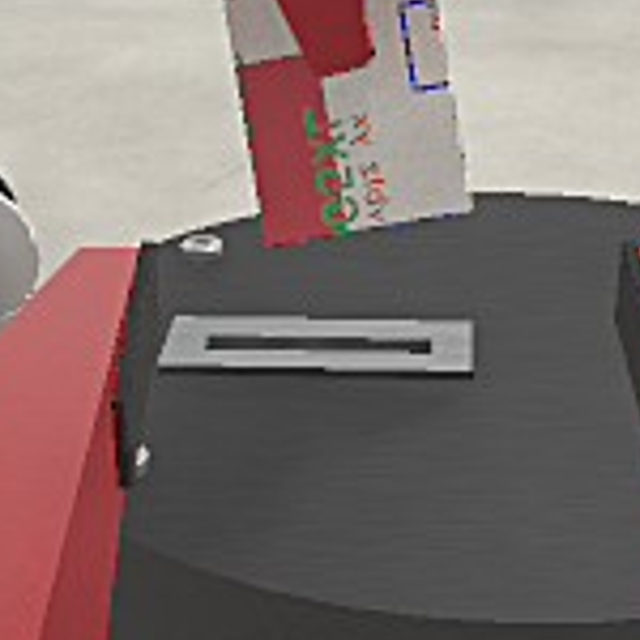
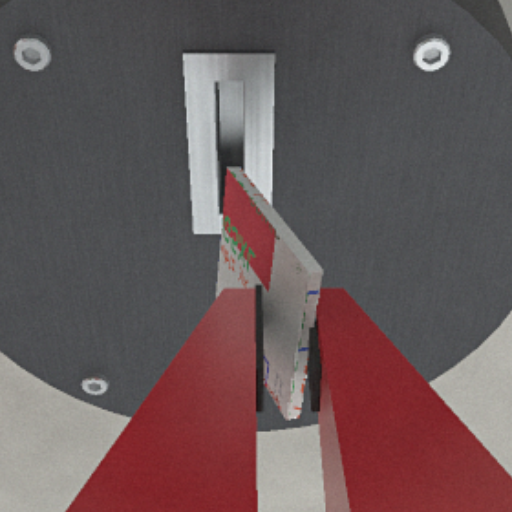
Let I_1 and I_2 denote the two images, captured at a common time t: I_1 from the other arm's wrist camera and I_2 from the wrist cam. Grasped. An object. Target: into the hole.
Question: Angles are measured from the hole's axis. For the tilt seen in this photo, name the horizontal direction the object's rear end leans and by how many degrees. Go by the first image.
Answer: Left, 9°
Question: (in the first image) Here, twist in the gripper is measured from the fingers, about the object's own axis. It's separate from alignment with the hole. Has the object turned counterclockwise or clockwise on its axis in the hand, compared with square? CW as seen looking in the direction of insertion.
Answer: clockwise
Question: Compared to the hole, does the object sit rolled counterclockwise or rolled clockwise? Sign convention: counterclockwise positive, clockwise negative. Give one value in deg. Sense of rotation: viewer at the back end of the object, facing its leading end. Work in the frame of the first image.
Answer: -8
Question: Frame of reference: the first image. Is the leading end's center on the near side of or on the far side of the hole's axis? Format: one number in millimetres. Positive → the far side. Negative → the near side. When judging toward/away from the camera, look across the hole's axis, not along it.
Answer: -0.9
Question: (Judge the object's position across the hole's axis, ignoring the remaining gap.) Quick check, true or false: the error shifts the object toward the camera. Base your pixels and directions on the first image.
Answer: True
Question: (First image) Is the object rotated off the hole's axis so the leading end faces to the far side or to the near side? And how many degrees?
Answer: near side, 21 degrees
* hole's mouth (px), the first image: [318, 342]
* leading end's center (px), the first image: [368, 229]
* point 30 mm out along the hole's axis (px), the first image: [315, 93]
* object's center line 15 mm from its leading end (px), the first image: [346, 98]
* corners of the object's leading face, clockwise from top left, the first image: [265, 247], [471, 211], [473, 211], [270, 246]
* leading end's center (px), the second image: [226, 236]
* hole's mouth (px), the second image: [230, 152]
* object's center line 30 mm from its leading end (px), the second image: [298, 341]
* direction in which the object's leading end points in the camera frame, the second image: [-0.34, -0.54, 0.77]
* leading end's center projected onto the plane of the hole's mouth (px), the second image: [228, 180]
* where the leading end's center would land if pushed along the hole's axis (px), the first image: [368, 345]
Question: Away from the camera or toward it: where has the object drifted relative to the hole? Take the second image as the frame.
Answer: Away from it
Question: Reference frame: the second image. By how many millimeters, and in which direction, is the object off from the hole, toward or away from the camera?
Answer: 5.9 mm away from the camera
